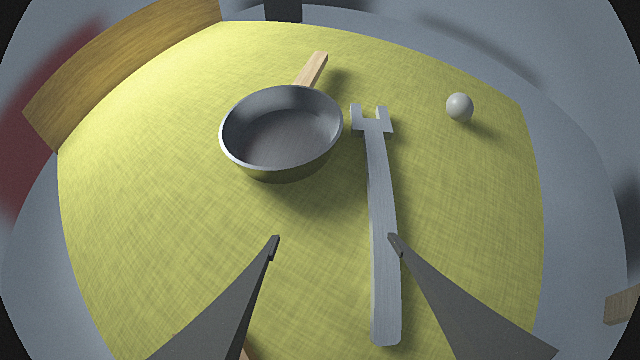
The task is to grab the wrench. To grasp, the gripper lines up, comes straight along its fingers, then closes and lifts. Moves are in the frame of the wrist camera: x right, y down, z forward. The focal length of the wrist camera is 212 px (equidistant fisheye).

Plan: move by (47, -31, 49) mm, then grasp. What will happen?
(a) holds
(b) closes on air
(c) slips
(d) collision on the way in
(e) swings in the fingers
a

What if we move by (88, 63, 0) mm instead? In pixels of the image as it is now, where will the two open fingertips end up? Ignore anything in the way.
(400, 311) and (471, 294)

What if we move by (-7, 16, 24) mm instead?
(277, 248) and (368, 247)

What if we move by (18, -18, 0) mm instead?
(306, 210) and (412, 208)

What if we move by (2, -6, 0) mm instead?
(282, 228) and (390, 226)
